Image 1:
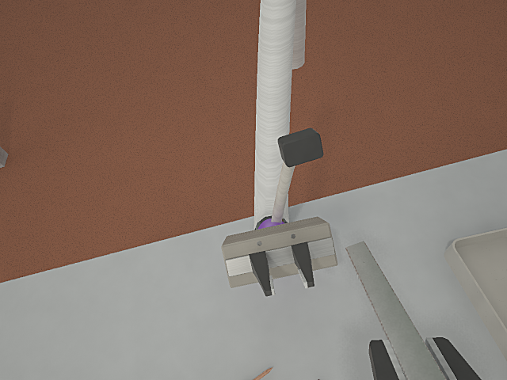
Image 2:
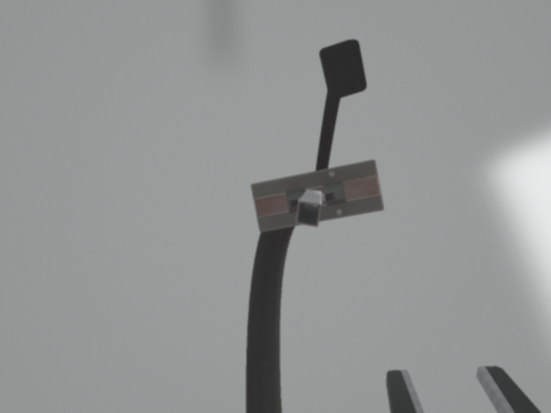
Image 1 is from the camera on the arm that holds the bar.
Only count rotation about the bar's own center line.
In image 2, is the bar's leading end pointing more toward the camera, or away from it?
toward

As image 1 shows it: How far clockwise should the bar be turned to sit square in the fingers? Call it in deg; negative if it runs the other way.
19

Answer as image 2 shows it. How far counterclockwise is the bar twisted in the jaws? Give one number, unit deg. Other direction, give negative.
-19

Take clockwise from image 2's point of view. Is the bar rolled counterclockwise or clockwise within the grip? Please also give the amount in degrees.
clockwise, 19°
